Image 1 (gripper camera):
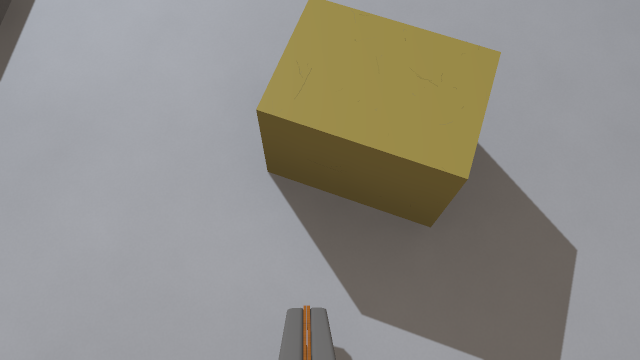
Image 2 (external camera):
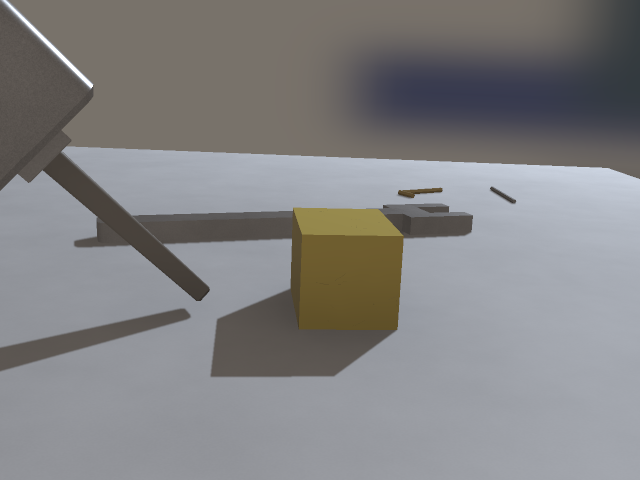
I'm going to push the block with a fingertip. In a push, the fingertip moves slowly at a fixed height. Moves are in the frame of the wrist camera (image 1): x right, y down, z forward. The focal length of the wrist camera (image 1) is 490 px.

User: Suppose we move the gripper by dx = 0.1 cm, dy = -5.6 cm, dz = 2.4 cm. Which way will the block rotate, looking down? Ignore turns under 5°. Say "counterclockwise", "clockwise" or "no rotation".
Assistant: clockwise

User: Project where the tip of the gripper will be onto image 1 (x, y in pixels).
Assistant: (311, 149)
